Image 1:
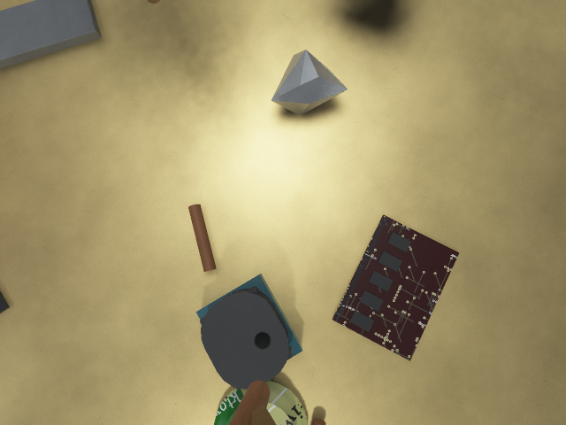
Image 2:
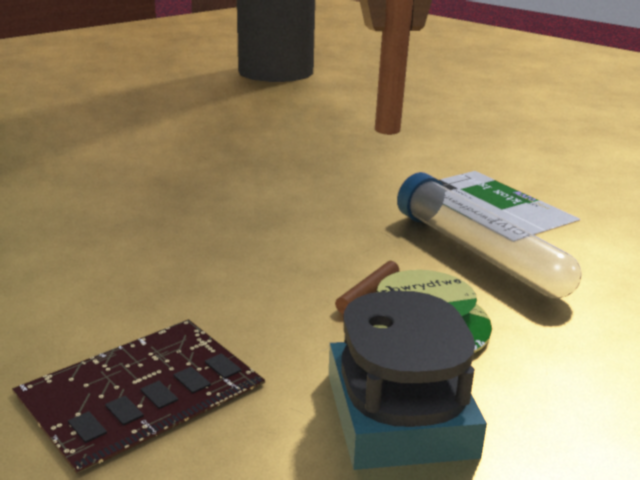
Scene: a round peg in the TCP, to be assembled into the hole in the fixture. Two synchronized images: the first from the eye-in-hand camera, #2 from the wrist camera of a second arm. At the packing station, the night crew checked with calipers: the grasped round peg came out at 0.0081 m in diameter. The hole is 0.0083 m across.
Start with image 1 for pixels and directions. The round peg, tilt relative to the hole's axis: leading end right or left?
right
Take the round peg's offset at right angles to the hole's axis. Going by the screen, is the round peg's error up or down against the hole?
The error is down on the screen.
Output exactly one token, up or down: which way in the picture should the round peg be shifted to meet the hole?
up
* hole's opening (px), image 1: [262, 340]
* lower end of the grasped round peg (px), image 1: [258, 393]
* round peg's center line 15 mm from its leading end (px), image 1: [252, 407]
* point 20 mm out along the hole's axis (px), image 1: [259, 350]
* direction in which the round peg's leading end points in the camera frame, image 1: [0.05, 0.21, 0.98]
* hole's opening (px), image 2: [381, 320]
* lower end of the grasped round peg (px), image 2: [387, 129]
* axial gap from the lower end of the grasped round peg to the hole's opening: 68 mm
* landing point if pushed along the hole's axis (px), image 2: [374, 315]
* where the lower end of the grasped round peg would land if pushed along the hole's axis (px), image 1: [268, 344]
